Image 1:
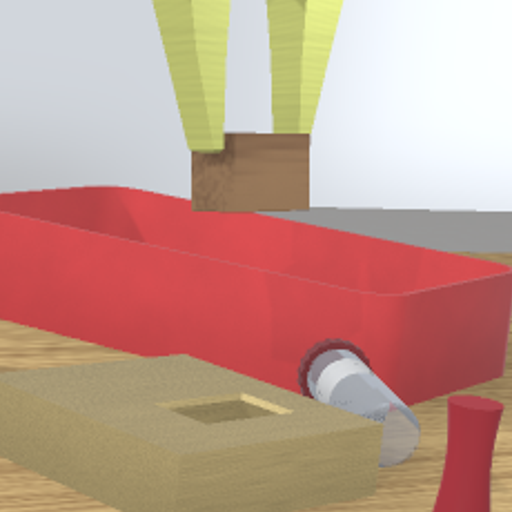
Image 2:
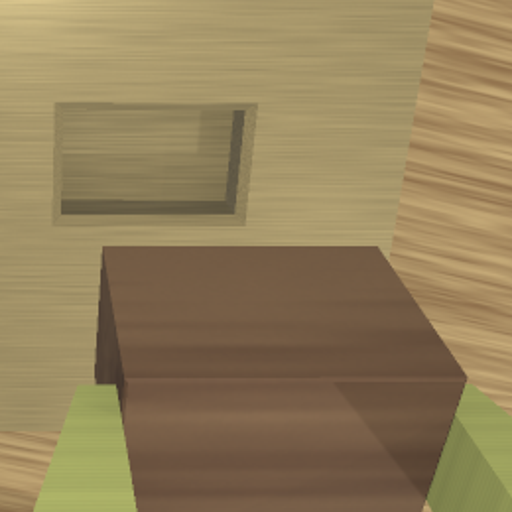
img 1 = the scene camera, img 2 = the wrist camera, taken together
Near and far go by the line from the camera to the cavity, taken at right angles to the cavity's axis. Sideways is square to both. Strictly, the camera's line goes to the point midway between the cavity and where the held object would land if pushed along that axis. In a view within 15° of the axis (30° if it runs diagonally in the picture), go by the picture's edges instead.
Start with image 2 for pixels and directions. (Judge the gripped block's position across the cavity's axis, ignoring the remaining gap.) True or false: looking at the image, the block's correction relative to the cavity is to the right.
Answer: False
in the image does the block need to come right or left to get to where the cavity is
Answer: left
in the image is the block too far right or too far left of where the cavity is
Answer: too far right
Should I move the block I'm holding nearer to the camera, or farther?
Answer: I should move it farther.
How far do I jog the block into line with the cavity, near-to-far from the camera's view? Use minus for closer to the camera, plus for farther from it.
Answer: +2 mm
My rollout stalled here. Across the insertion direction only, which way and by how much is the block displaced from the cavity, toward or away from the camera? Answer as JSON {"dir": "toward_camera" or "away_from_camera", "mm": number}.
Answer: {"dir": "toward_camera", "mm": 2}
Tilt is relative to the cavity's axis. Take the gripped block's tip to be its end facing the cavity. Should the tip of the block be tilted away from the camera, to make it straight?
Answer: Yes
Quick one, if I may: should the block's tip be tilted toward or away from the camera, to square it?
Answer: Away
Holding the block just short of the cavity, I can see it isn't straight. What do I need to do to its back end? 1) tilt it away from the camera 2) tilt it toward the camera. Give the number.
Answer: 2
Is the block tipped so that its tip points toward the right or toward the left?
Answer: Its tip points toward the right.
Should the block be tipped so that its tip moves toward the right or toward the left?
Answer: Its tip should move toward the left.
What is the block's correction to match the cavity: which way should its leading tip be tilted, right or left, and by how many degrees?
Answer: Left, 4 degrees
